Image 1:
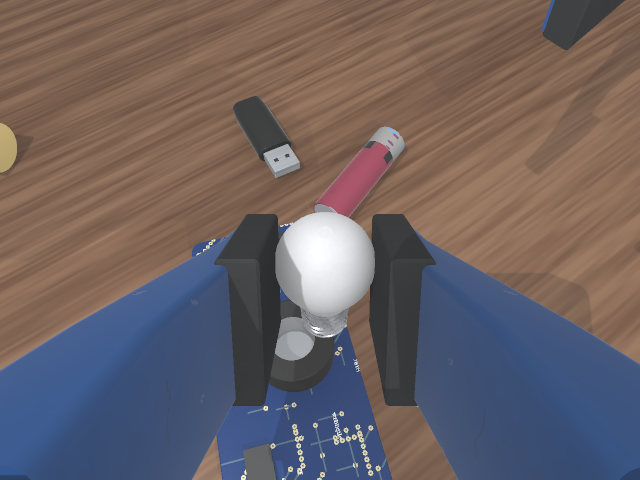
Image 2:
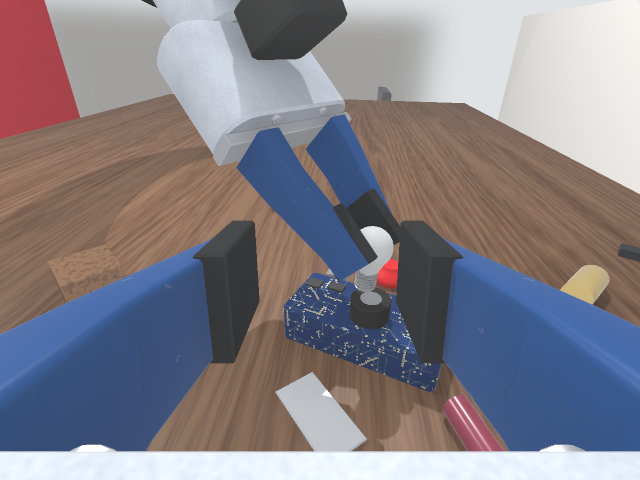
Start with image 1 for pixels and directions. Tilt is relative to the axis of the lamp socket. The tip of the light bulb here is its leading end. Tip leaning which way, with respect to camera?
Toward the camera.
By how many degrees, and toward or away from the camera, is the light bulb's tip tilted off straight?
6 degrees, toward the camera.
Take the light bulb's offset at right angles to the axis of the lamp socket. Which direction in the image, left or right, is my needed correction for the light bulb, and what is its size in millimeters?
Left, 9.1 mm
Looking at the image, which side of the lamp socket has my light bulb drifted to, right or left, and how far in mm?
Right, 9.1 mm
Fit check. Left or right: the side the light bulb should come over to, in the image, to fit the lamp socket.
Left
